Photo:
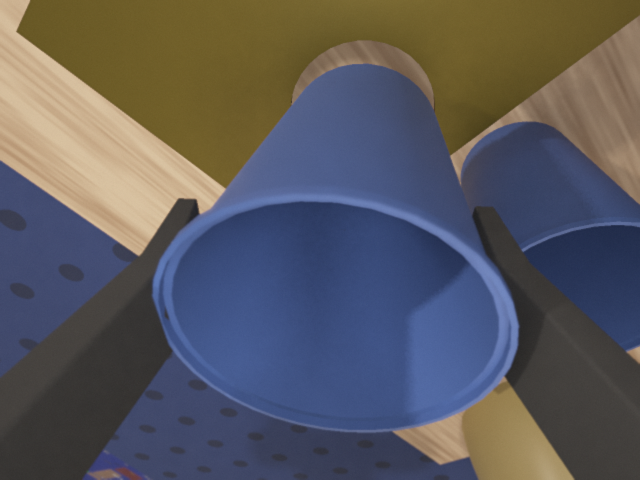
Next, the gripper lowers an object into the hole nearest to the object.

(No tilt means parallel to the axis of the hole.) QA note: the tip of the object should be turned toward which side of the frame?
Left
